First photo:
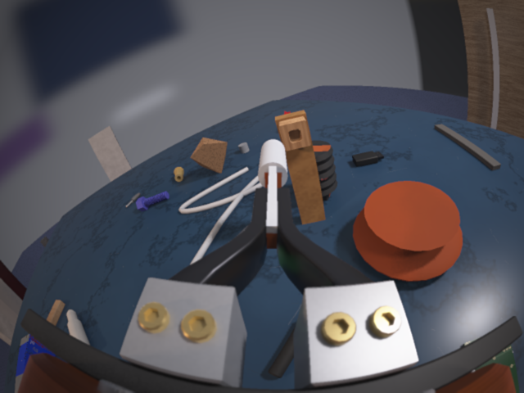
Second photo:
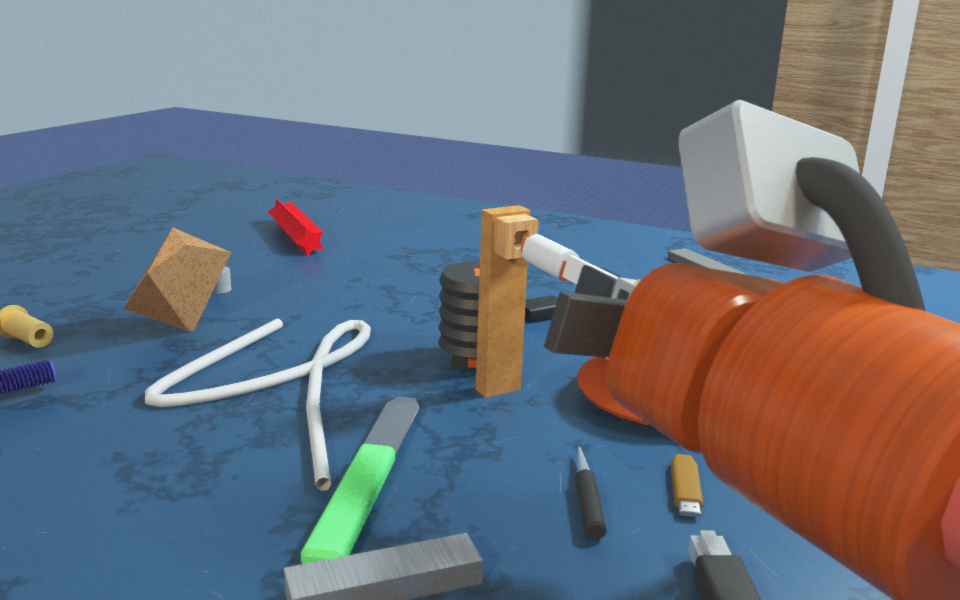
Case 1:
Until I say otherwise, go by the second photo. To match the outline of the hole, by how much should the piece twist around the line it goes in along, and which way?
Anticlockwise, 15°.
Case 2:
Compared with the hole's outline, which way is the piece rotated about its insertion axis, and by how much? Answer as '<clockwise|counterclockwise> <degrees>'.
clockwise 15
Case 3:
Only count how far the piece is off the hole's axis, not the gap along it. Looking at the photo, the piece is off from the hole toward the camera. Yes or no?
Yes
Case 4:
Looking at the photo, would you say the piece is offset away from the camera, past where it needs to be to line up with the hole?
No
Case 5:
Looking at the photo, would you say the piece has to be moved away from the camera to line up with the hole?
Yes
